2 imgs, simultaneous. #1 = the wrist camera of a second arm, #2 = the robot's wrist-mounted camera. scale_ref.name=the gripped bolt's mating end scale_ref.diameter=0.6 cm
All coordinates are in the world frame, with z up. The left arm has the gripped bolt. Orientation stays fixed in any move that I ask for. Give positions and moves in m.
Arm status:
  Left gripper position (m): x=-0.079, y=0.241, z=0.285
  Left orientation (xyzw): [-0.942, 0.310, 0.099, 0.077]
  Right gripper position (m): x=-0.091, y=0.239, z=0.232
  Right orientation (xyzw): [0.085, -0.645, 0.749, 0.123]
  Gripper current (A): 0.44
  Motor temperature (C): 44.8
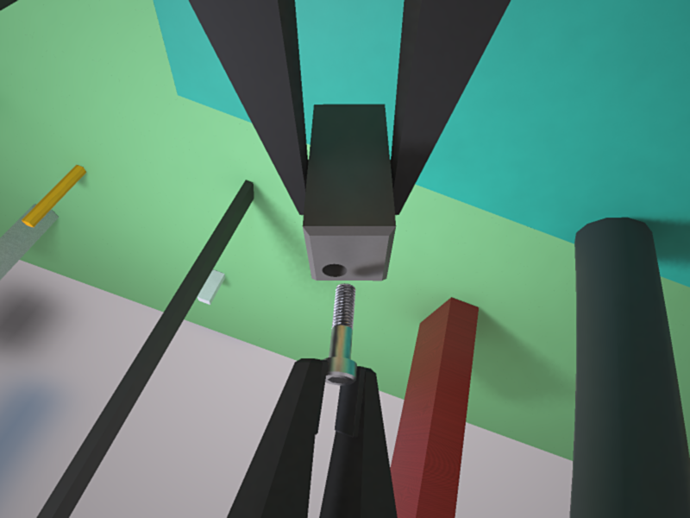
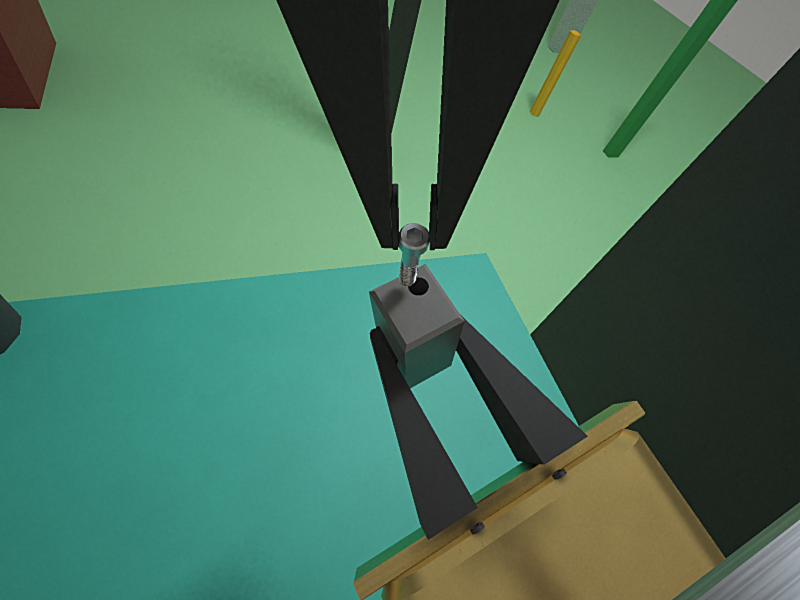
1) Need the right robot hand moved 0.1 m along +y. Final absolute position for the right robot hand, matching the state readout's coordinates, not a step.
x=-0.091, y=0.339, z=0.232
